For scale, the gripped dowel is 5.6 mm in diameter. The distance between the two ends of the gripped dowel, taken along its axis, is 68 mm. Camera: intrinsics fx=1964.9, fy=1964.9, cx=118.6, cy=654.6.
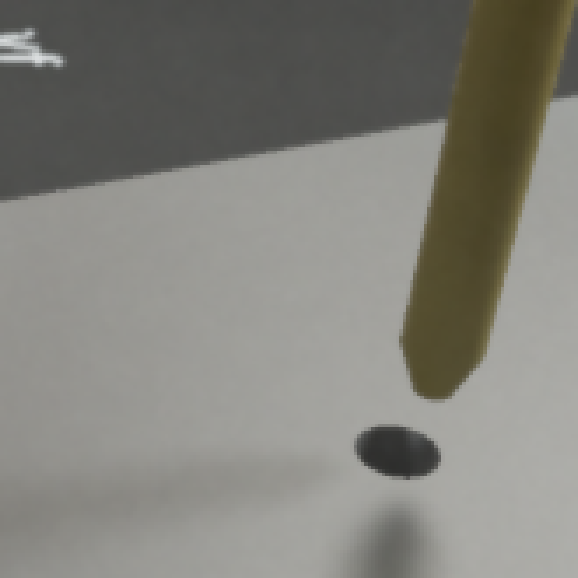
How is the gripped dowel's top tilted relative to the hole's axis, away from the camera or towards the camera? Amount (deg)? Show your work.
If it were straight, the gripped dowel would be seen about 56° from end-on
It's seen about 56° from end-on
Its top leans 56 - 56 = 0°
=> 0°

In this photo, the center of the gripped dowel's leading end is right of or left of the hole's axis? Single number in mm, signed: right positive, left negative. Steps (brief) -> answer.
Tip at (432, 388), hole at (397, 451)
Gap along the axis ≈ 5.3 mm
Pushed straight in, it lands at (417, 453)
Its miss has a component of 19.7 px right
Scale that way ≈ 15.02 px/mm
Offset = 19.7 / 15.02 = 1.3 mm
=> 1.3

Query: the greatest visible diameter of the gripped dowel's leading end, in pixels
43 px

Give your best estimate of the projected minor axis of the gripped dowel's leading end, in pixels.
24 px

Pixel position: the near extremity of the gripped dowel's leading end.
(430, 400)

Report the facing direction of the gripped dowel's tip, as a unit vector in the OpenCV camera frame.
[-0.08, 0.73, 0.68]

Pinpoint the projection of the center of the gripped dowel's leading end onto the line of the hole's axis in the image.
(412, 386)

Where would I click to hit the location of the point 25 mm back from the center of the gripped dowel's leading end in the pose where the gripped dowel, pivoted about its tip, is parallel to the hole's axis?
(518, 26)
